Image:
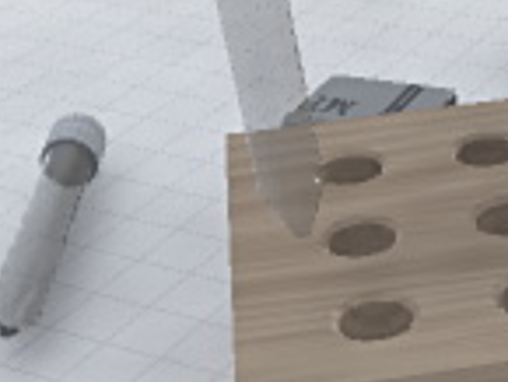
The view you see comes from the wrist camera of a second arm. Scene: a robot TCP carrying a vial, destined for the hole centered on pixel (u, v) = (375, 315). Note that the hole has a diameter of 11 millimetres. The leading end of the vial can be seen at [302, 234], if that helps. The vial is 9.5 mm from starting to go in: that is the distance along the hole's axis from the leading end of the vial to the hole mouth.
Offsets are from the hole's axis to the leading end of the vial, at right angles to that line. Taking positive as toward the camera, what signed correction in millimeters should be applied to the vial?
+9.6 mm
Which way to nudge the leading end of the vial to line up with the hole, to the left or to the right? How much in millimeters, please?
8.6 mm right
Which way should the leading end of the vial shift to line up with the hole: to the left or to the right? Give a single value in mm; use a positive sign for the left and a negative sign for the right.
-8.6
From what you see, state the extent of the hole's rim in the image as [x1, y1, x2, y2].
[337, 295, 413, 337]
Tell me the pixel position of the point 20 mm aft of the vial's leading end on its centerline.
[276, 113]
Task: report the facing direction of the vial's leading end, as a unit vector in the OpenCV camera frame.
[0.09, 0.83, 0.55]
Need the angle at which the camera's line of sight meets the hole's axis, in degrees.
57
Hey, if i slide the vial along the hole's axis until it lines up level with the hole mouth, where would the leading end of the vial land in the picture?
[311, 289]
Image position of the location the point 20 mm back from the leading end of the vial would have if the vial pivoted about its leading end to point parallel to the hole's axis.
[284, 110]
